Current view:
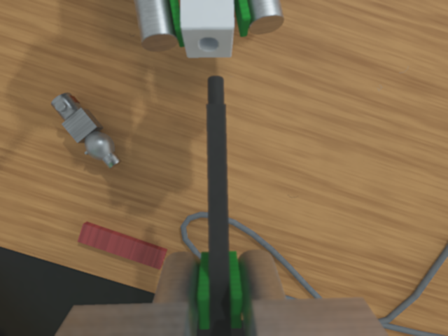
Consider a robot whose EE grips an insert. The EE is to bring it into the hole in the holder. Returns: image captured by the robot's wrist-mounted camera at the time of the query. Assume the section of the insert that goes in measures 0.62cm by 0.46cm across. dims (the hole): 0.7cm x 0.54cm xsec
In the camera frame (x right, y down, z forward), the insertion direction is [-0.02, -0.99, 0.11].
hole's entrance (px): [208, 44]
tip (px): [215, 80]
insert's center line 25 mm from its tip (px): [217, 168]
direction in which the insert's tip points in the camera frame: [-0.02, -0.99, 0.11]
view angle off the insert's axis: 66°
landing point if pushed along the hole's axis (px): [215, 44]
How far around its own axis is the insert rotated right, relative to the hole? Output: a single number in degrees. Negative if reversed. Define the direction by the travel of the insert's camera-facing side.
0
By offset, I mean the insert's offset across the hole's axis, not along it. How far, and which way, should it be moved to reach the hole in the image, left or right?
1.8 mm left
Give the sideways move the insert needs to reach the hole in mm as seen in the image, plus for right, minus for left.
-1.8 mm
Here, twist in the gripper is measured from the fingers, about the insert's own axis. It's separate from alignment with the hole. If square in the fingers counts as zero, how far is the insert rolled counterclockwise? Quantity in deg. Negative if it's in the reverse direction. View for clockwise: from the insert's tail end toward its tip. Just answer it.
0
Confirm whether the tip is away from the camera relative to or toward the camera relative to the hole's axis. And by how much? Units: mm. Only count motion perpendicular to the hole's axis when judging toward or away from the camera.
0.0 mm
